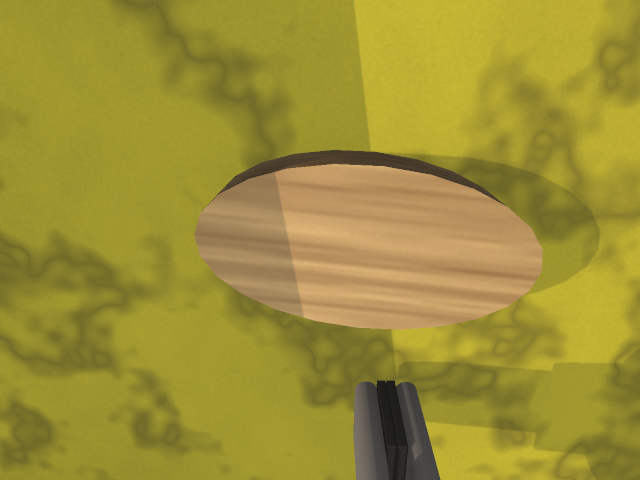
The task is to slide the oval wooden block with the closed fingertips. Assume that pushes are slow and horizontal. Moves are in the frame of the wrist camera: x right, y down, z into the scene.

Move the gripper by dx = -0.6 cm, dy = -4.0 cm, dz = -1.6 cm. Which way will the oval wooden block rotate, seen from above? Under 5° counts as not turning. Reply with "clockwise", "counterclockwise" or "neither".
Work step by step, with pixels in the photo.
The push goes from [383, 410] to [367, 265].
In the photo, it goes mostly up.
The center of mass is at [366, 239].
The push's line passes through the center of mass.
Pushing up, through the center of mass, slides it with almost no turn.
Answer: neither
